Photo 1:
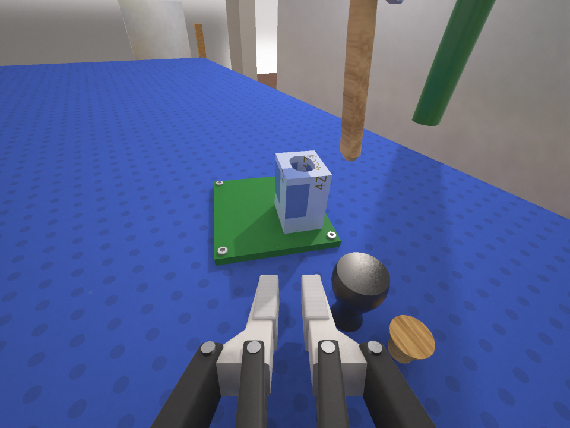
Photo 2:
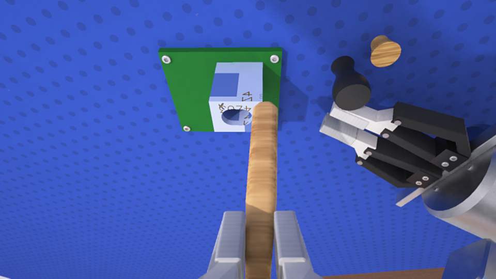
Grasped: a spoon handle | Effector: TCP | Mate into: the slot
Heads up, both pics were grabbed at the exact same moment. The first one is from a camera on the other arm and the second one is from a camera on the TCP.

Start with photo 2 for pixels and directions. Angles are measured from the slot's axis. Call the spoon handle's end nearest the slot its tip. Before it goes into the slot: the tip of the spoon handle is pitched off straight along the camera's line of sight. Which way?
Toward the lens
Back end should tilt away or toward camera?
toward
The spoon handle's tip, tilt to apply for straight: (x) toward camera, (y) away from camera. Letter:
y
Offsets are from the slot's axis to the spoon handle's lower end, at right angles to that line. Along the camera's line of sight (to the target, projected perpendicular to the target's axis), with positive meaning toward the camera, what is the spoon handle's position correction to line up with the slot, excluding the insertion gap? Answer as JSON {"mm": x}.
{"mm": -24.1}
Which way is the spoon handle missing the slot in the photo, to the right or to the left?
It's missing it to the right.
